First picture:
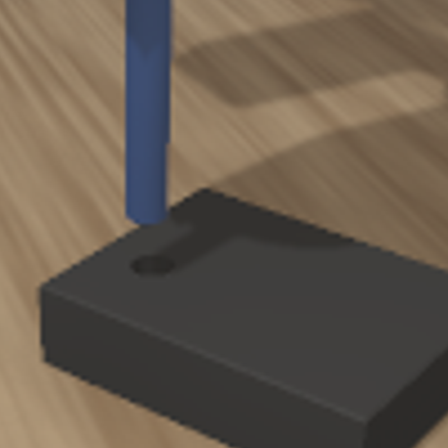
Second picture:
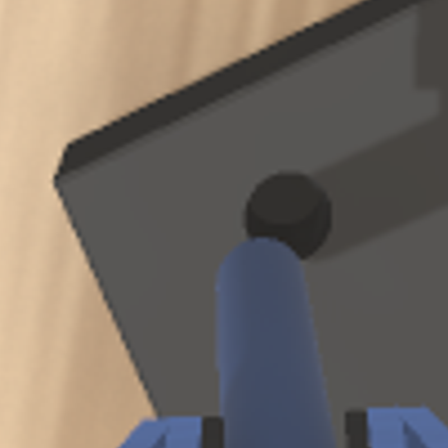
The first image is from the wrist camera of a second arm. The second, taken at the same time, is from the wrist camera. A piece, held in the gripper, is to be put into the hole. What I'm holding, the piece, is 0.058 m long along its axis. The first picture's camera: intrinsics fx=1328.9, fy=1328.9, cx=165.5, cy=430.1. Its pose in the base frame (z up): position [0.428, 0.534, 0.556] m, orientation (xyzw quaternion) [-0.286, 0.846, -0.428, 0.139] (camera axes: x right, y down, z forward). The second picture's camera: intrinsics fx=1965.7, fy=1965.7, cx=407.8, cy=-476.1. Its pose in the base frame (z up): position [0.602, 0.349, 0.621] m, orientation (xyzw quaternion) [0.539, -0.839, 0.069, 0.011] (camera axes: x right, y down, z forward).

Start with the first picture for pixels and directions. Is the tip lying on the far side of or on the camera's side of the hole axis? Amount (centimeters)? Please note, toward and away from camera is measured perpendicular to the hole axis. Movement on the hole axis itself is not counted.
camera's side, 0.35 cm
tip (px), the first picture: [145, 216]
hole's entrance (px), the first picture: [152, 265]
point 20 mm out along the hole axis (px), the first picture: [153, 165]
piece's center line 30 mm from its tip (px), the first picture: [148, 51]
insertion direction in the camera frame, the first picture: [-0.01, 0.80, 0.60]
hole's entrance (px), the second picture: [288, 217]
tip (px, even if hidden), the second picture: [260, 282]
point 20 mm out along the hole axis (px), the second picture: [296, 277]
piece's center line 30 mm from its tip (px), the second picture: [273, 403]
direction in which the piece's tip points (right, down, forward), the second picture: [-0.11, 0.10, 0.99]
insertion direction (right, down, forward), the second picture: [-0.09, 0.10, 0.99]
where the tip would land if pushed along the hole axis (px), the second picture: [258, 246]
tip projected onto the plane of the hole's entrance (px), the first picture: [145, 274]
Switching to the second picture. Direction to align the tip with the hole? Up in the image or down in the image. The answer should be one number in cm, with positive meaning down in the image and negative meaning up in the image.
-0.25
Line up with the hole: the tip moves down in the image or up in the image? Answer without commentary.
up
